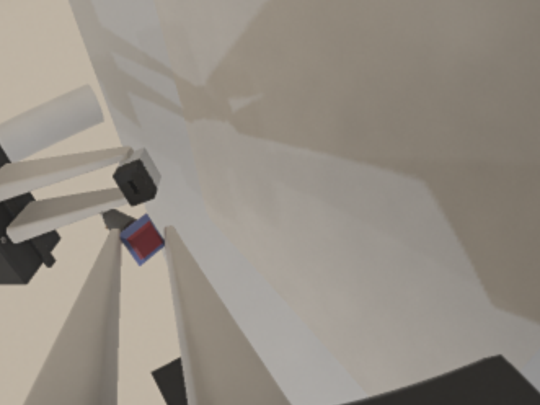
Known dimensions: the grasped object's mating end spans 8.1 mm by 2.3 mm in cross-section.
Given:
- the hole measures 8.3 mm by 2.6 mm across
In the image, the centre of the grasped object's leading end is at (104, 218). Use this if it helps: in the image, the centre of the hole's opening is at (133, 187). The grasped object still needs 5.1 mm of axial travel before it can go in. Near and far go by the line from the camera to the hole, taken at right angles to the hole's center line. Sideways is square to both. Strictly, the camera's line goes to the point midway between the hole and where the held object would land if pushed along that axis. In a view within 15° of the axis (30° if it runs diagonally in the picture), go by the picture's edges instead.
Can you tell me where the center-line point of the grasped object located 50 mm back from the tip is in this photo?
(141, 239)

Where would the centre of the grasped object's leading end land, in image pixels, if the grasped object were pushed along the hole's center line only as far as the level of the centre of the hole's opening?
(106, 212)

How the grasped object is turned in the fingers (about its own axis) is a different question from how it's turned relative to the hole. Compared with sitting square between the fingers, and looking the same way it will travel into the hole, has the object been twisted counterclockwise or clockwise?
counterclockwise

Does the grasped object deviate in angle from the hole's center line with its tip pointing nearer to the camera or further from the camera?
Further

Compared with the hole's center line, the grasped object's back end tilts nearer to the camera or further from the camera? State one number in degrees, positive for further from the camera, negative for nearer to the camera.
-36

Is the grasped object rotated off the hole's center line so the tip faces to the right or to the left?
Left

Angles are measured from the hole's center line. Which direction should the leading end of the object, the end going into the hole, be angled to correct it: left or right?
right

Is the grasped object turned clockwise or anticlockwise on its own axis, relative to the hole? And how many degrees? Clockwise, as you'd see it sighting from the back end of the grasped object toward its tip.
Unclear from this view: probably between 11 degrees clockwise and 19 degrees anticlockwise. A closer look or another angle would help.

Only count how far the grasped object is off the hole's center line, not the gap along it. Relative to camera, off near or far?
Far

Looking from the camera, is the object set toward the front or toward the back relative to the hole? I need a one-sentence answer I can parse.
It is set toward the back.
